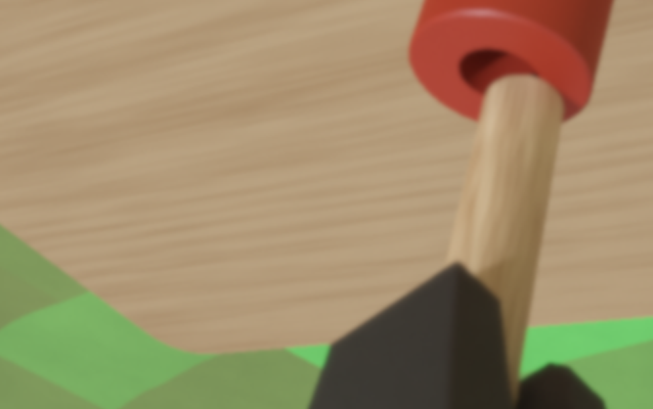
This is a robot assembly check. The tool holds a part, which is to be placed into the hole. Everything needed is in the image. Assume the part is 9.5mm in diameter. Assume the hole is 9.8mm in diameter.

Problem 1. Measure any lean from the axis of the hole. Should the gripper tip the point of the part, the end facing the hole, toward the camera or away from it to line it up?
Toward the camera
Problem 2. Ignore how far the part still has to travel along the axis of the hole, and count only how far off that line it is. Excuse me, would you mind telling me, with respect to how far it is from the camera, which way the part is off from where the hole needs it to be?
Too far from the camera
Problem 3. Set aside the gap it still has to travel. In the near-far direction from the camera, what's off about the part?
It's too far from the camera.
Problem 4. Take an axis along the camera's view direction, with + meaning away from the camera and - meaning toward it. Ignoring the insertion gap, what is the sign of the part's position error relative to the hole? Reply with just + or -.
+
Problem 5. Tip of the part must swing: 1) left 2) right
2
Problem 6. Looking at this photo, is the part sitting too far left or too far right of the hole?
It's sitting too far right.
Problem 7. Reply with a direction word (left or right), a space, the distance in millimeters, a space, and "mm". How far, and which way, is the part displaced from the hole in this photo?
right 4 mm
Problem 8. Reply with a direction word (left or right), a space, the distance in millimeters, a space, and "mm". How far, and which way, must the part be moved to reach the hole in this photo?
left 4 mm
